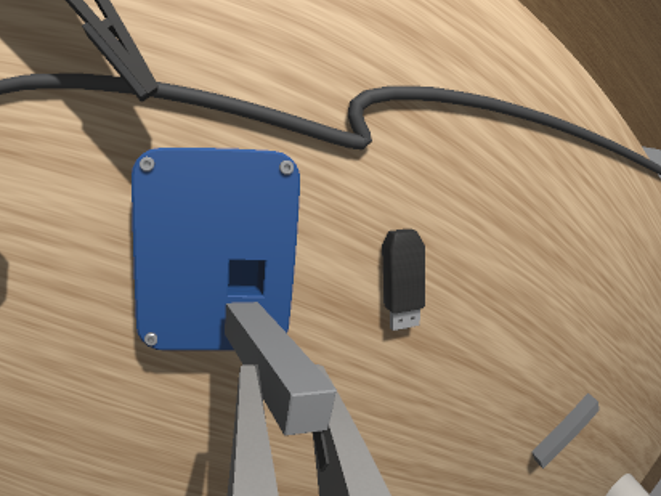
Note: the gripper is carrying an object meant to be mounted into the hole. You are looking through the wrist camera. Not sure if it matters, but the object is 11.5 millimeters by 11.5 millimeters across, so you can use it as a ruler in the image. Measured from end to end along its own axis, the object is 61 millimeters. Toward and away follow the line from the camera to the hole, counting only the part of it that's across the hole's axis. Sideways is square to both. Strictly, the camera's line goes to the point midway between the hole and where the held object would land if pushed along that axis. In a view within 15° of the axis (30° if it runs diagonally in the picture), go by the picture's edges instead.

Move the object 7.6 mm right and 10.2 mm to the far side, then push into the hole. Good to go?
No. That move goes the wrong way. Tilt the object's rear end 7 degrees left and 4 degrees to the near side, pivoting on its tip. Shift the object 7.6 mm right and 10.2 mm to the near side. Then slide it straight in.
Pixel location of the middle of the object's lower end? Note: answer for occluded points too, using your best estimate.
(240, 317)
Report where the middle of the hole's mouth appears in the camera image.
(246, 278)
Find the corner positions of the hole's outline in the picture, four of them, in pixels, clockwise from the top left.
(229, 260), (265, 261), (263, 296), (227, 295)
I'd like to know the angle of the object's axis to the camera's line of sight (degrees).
27
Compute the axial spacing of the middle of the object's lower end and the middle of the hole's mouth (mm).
6.2
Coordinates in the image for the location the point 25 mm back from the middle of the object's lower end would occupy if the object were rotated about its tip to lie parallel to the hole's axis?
(251, 347)
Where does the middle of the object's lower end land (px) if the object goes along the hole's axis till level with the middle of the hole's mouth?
(238, 311)
